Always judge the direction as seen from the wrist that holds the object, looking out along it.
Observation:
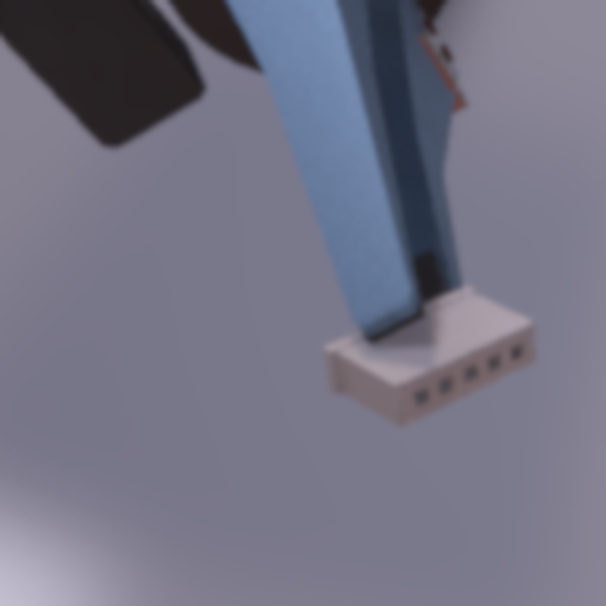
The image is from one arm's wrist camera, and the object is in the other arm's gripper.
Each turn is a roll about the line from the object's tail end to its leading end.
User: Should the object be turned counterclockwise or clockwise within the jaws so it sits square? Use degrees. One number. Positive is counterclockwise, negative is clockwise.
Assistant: -29
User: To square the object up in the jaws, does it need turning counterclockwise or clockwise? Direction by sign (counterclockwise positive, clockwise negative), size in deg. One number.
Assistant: -29
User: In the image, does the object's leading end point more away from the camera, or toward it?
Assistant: Toward
